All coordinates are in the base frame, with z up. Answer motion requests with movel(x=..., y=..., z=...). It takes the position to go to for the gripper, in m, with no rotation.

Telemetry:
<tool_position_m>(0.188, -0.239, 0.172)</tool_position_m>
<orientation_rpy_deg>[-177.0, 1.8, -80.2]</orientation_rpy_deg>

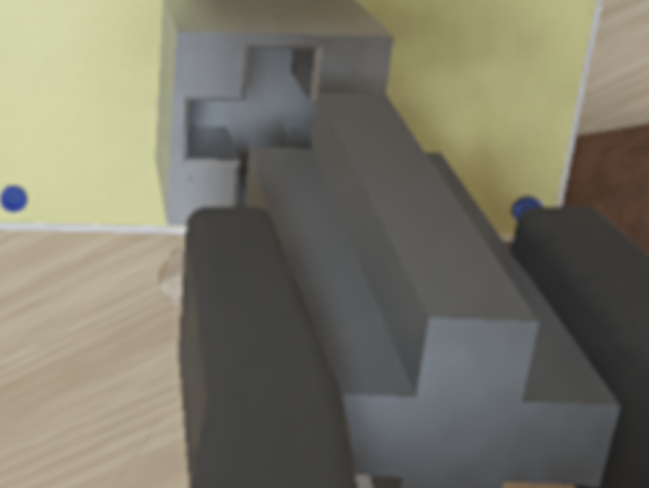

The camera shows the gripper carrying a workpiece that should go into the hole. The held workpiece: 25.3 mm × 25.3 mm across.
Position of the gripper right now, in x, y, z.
(0.188, -0.239, 0.172)
